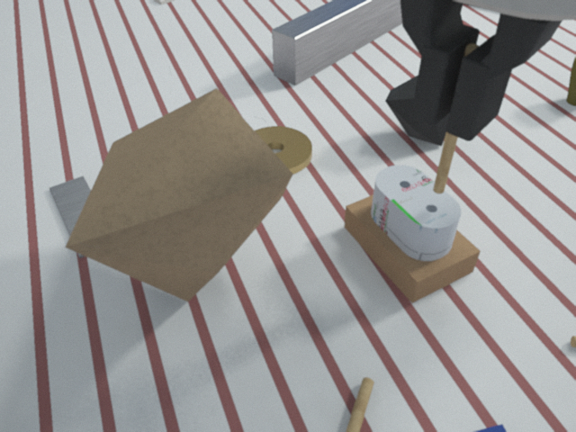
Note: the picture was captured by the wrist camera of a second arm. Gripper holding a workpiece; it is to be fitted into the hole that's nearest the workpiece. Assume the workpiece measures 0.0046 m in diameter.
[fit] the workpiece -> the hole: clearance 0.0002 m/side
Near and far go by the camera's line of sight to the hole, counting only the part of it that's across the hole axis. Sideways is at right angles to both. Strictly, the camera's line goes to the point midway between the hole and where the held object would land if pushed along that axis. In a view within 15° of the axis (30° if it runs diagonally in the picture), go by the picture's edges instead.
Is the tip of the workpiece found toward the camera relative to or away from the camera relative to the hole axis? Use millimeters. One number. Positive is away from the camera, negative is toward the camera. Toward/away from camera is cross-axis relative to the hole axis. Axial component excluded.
0.9
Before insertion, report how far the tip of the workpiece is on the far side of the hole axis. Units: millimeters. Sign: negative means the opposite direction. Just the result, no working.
0.9
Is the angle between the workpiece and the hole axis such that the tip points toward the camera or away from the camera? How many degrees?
0°
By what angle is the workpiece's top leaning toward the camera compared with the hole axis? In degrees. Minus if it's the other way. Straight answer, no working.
0
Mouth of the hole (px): (431, 208)
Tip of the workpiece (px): (438, 190)
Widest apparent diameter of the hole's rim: 12 px
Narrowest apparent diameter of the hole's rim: 8 px
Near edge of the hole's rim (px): (430, 212)
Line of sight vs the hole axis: 48°
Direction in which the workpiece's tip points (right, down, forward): [0.02, 0.71, 0.70]
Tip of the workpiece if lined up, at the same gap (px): (435, 191)
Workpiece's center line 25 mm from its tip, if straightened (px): (450, 141)
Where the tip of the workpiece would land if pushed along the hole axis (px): (434, 207)
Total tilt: 0°
